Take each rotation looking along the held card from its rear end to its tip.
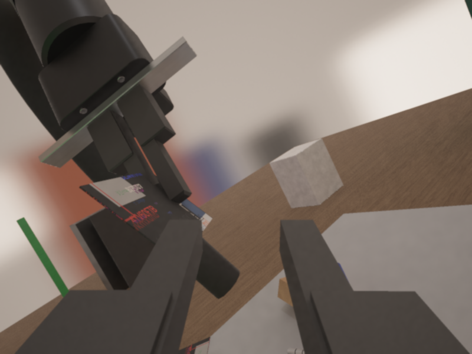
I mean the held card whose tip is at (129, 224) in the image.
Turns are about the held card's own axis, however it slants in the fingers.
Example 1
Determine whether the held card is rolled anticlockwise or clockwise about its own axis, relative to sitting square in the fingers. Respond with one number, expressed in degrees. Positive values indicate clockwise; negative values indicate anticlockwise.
17
